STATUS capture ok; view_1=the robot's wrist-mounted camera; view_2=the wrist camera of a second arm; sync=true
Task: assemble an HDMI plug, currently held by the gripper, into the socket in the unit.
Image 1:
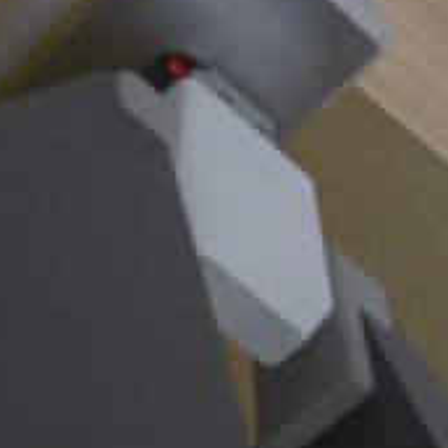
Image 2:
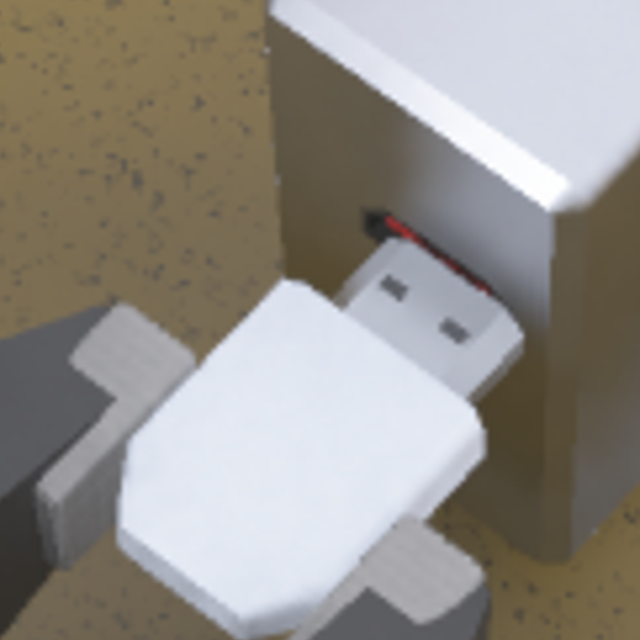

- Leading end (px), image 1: [230, 107]
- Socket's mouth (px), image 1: [202, 94]
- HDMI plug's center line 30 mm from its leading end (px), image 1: [235, 279]
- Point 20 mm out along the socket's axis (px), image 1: [199, 193]
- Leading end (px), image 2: [458, 287]
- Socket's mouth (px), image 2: [437, 265]
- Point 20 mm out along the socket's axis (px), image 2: [276, 436]
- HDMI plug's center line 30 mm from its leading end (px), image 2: [213, 548]
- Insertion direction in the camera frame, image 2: [0.64, -0.72, 0.25]
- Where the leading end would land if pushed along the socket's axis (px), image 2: [467, 277]
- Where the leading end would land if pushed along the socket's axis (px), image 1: [230, 102]
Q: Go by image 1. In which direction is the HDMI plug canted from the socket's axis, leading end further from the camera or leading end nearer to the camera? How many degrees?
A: 0 deg
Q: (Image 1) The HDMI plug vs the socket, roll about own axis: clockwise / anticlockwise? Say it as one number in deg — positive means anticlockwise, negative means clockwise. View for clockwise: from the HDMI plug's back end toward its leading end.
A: 0
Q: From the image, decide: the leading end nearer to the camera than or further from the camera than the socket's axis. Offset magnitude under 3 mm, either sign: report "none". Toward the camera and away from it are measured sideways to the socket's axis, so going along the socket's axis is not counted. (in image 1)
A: none
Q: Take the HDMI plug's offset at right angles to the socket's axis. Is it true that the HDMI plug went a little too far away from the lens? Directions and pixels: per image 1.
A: Yes
